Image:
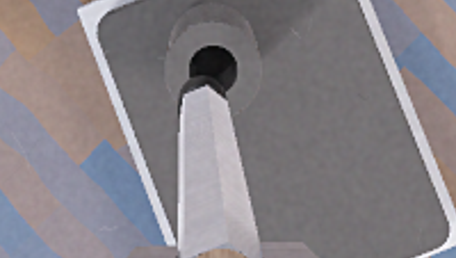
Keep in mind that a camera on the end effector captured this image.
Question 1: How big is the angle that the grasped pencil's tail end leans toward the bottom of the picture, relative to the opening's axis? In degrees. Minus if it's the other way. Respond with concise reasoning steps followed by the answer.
Leading end at (202, 99)
50 mm back along its center line: (208, 160)
If it were straight, that would be at (201, 170)
The difference has a component of 10.8 px toward the top of the picture
At about 6.52 px/mm, that's 10.8 / 6.52 = 1.7 mm
Its tail end leans asin(1.7 / 50) = 2° that way, so its leading end points toward the bottom of the picture
Final answer: -2
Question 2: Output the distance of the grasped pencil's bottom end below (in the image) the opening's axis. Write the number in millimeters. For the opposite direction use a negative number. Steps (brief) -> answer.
Leading end at (202, 99), opening at (213, 70)
Gap along the axis ≈ 13.4 mm
Pushed straight in, it lands at (202, 85)
Its miss has a component of 15.7 px toward the bottom of the picture
Scale that way ≈ 4.61 px/mm
Offset = 15.7 / 4.61 = 3.4 mm
Final answer: +3.4
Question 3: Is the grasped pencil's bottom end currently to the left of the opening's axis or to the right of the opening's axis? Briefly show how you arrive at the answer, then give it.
Leading end at (202, 99), opening at (213, 70)
Gap along the axis ≈ 13.4 mm
Pushed straight in, it lands at (202, 85)
Its miss has a component of 10.8 px to the left
Scale that way ≈ 4.53 px/mm
Offset = 10.8 / 4.53 = 2.4 mm
Final answer: Left
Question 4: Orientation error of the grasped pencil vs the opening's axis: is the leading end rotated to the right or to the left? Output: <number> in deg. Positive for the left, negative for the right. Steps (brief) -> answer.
Leading end at (202, 99)
50 mm back along its center line: (208, 160)
If it were straight, that would be at (201, 170)
The difference has a component of 7.1 px to the right
At about 6.37 px/mm, that's 7.1 / 6.37 = 1.1 mm
Its tail end leans asin(1.1 / 50) = 1° that way, so its leading end points to the left
Final answer: +1
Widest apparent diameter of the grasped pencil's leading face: 39 px
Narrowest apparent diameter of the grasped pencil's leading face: 38 px
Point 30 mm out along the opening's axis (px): (214, 100)
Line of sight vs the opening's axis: 11 degrees
